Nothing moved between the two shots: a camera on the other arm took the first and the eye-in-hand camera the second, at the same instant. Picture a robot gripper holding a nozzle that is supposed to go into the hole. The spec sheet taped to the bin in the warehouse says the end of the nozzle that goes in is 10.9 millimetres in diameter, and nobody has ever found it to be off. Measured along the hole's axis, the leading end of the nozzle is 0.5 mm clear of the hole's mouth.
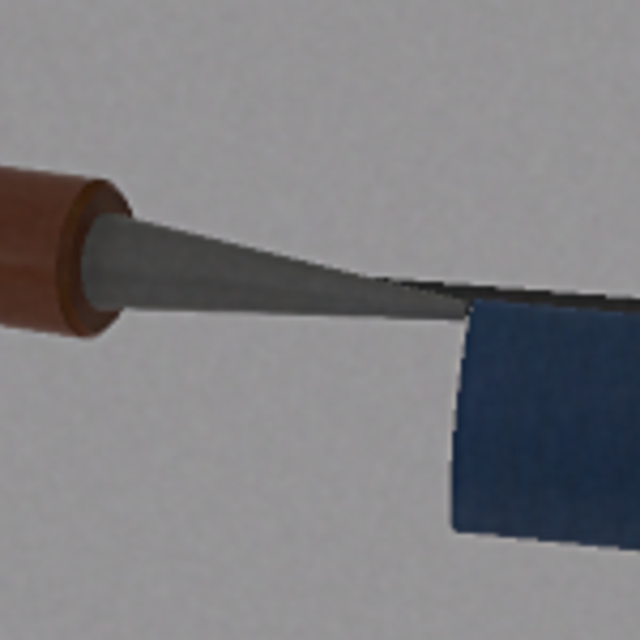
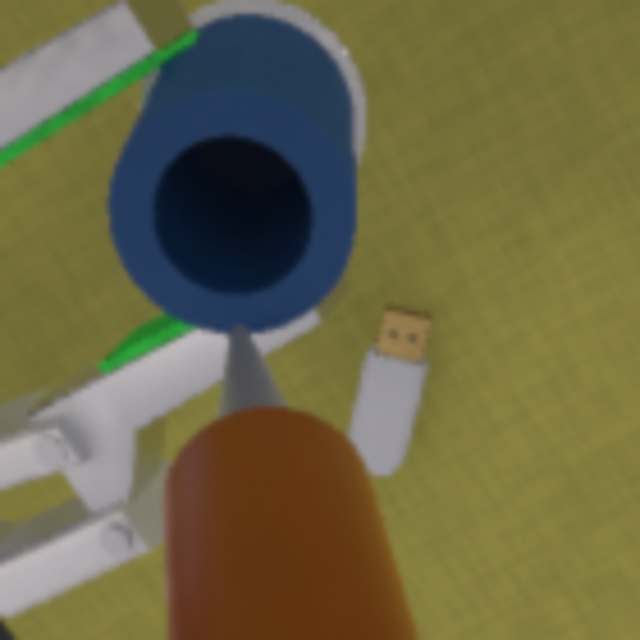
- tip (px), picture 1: [466, 311]
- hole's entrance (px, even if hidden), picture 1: [465, 415]
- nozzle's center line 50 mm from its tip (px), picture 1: [36, 251]
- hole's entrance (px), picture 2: [232, 217]
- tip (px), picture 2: [239, 334]
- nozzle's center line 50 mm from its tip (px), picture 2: [275, 544]
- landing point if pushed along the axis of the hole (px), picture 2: [240, 333]
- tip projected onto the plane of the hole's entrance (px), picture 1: [470, 311]
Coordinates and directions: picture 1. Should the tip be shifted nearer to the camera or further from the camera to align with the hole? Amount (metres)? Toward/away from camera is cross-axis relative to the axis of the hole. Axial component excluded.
further, 0.0058 m
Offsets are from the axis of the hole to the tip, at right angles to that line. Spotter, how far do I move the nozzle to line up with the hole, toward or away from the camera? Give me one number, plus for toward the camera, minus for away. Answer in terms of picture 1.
-5.8 mm
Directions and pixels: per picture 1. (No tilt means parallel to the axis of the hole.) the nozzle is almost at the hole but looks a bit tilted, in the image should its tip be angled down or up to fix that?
its tip should be angled up.
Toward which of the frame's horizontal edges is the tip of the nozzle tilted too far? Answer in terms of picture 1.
Toward the bottom edge
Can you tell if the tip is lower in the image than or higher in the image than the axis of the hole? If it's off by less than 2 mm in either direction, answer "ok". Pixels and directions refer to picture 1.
higher
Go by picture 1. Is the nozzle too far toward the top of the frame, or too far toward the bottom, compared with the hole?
Too far toward the top
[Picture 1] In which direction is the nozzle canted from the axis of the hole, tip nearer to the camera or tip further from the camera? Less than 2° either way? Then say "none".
nearer
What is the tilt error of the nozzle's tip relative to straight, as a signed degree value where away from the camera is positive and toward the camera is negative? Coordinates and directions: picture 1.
-6°
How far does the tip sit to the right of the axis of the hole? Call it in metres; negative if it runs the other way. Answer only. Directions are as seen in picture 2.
0.0030
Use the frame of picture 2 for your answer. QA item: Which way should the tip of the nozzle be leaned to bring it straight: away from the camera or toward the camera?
The tip should be leaned 2° toward the camera.
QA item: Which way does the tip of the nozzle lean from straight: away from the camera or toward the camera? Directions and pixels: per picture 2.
The tip leans 2° away from the camera.
